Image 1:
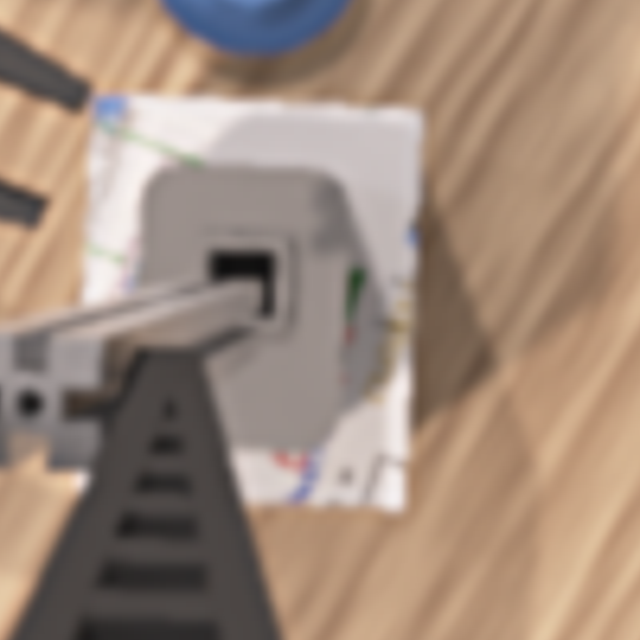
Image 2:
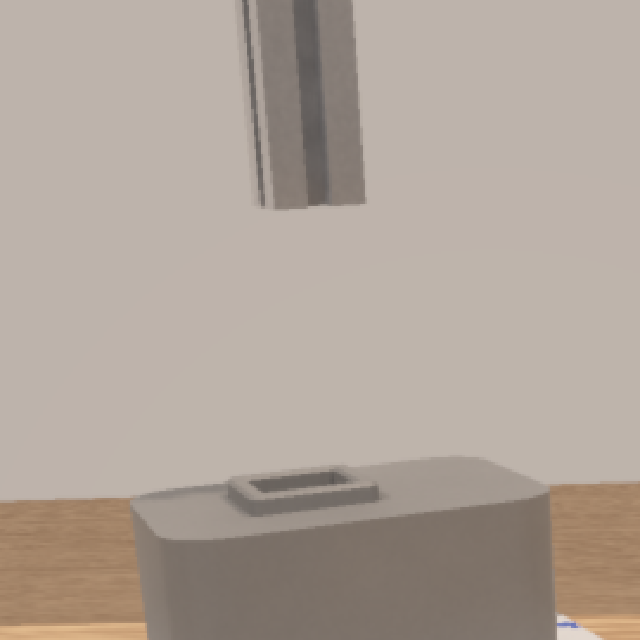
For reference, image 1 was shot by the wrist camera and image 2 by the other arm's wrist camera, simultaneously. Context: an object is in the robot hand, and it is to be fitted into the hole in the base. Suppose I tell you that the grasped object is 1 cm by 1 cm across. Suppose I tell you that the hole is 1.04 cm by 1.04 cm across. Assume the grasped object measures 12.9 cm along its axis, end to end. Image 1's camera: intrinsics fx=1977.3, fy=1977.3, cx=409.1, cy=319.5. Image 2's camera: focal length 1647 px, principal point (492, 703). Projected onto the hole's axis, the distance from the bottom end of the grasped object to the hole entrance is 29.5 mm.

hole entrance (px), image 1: (242, 283)
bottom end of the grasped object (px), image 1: (224, 317)
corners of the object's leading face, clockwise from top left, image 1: (189, 279), (262, 282), (259, 354), (186, 351)
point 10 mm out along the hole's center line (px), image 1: (237, 285)
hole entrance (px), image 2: (300, 479)
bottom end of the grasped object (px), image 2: (308, 205)
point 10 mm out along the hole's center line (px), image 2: (291, 390)
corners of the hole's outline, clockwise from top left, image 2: (246, 477), (333, 467), (357, 480), (265, 492)
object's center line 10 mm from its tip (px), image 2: (300, 106)
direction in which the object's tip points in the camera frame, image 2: [0.04, 0.94, 0.35]
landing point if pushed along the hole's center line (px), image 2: (333, 476)
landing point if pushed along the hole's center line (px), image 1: (238, 308)

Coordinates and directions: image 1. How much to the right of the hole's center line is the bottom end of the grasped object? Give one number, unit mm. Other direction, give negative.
-0.6

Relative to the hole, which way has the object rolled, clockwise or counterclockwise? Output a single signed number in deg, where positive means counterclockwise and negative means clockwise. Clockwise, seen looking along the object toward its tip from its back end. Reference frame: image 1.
1

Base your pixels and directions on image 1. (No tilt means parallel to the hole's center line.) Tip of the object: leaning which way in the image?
Right

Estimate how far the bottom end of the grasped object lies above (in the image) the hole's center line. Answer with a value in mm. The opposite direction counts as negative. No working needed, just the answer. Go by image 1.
-3.7
